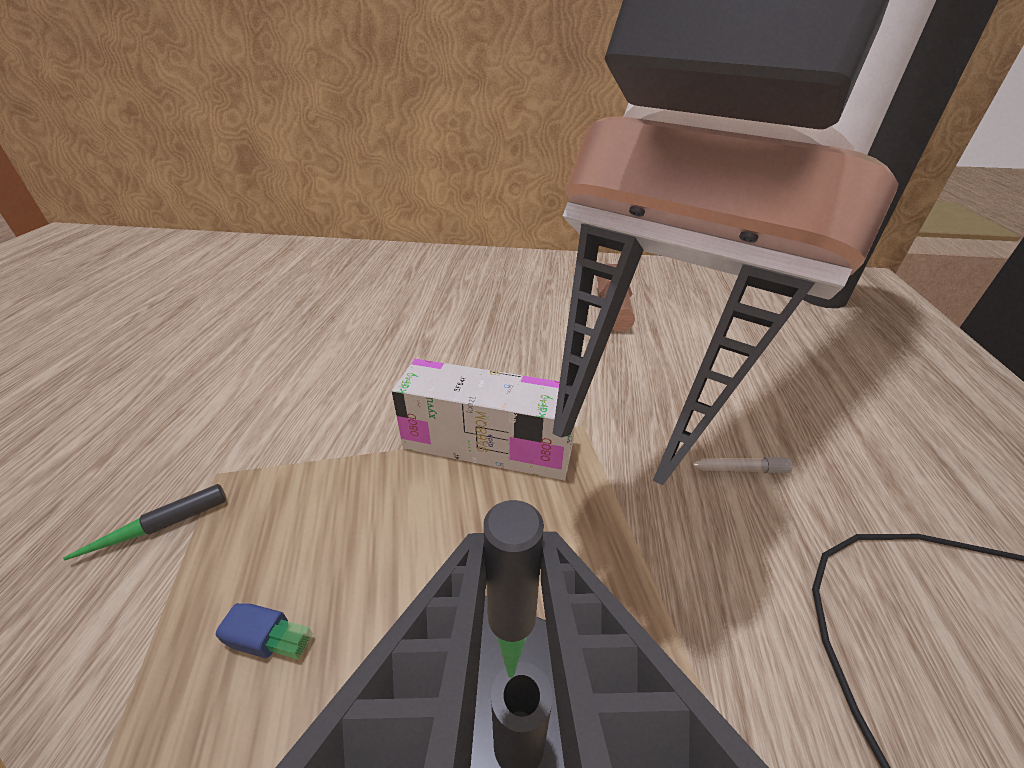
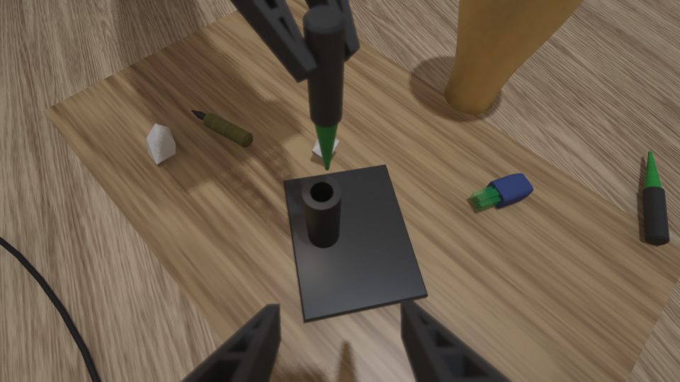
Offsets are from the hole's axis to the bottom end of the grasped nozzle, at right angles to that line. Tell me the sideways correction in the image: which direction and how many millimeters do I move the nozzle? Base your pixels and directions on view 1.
Right, 3.6 mm
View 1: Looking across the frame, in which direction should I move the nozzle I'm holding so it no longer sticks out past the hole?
To the right.
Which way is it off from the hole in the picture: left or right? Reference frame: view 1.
Left
